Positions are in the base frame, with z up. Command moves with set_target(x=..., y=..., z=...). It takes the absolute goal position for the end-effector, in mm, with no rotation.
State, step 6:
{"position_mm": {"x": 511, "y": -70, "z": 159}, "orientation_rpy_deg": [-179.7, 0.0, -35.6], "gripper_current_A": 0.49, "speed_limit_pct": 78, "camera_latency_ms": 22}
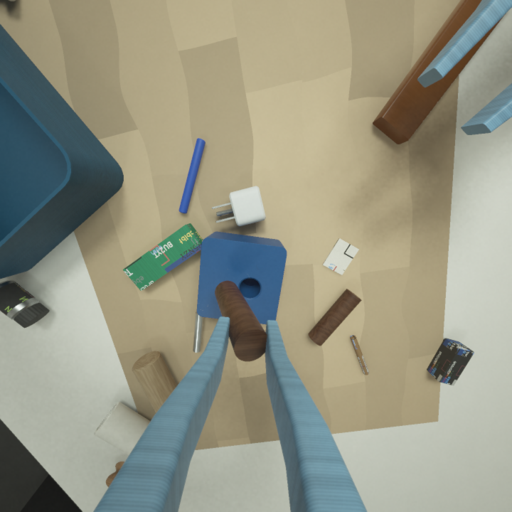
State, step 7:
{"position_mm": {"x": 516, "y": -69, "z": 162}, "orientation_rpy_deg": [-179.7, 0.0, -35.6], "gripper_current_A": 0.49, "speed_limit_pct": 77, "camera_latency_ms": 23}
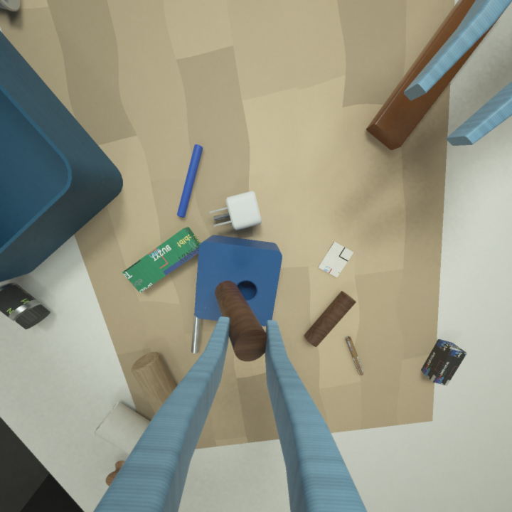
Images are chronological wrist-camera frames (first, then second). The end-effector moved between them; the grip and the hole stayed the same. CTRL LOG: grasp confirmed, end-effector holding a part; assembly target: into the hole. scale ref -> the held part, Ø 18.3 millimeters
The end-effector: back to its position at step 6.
set_target(x=511, y=-70, z=159)
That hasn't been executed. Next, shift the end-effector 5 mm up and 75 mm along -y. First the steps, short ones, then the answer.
Now at {"x": 516, "y": -69, "z": 162}
Move by {"x": 0, "y": -75, "z": 5}
x: 516 + 0 = 516
y: -69 - 75 = -144
z: 162 + 5 = 167
=> set_target(x=516, y=-144, z=167)
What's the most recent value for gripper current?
0.49 A
